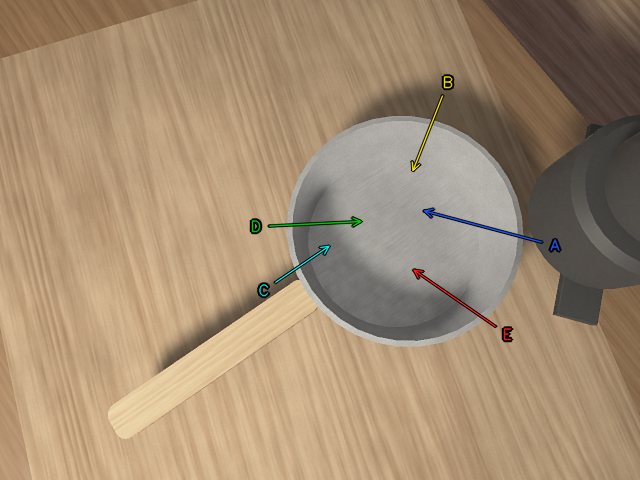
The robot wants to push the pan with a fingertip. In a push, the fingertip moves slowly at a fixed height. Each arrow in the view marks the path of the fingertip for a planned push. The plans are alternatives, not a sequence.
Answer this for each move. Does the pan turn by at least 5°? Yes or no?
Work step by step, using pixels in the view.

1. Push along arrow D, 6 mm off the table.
Center of mass: (385, 244)
Path: (269, 226) to (360, 221)
Looking along the push, its line passes 20 mm left of the center of mass.
Pushing on the left turns it clockwise.
Answer: Yes

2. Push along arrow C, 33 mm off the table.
Center of mass: (385, 244)
Path: (275, 282) to (328, 246)
Looking along the push, its line passes 19 mm left of the center of mass.
Pushing on the left turns it clockwise.
Answer: Yes
